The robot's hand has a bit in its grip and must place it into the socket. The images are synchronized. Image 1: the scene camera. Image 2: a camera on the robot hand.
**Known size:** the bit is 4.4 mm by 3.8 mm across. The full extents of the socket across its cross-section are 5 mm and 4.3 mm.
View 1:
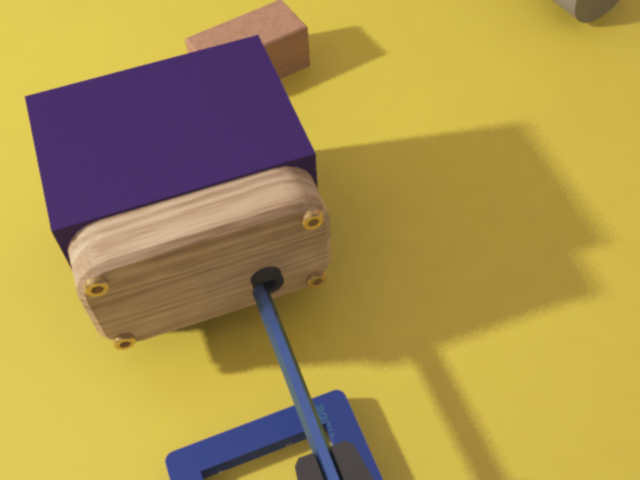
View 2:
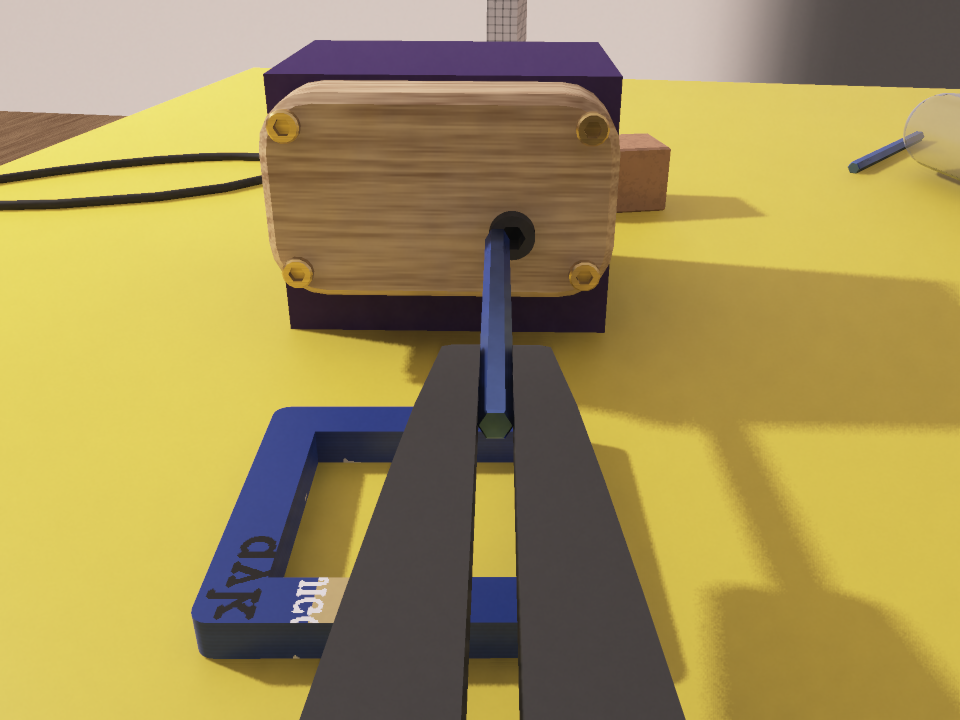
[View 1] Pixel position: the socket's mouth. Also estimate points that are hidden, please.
[269, 285]
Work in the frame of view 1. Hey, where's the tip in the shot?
[259, 288]
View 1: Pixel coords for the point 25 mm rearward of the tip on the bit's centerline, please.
[290, 368]
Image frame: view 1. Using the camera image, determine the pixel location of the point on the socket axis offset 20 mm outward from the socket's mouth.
[293, 348]
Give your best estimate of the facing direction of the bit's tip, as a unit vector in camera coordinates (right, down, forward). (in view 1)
[-0.35, -0.75, 0.56]
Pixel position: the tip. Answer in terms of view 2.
[497, 238]
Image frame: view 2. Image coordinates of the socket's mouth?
[512, 238]
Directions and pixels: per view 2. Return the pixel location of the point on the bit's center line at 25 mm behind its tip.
[496, 289]
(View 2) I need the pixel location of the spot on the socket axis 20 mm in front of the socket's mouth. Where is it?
[512, 279]
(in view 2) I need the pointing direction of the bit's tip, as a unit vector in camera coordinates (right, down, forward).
[0.01, -0.44, 0.90]
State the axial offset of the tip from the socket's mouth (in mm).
0.2
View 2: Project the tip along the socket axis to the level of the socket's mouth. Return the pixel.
[497, 238]
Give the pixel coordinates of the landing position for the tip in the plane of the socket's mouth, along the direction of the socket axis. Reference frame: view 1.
[259, 288]
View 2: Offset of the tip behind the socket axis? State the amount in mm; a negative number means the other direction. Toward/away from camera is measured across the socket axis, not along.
0.0
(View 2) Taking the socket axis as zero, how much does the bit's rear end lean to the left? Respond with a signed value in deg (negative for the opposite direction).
-0.4
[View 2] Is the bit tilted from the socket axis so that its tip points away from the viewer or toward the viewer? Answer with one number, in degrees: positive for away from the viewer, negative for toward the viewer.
0.6
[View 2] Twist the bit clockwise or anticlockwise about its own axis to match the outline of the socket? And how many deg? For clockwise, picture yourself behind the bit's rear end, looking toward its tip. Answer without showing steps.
0.0 deg
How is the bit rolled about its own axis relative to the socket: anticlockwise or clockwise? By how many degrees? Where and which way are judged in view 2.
0.0 deg
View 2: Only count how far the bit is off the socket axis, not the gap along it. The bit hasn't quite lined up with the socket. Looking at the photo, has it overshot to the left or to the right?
It has overshot to the left.
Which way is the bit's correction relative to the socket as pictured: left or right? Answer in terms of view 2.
Right
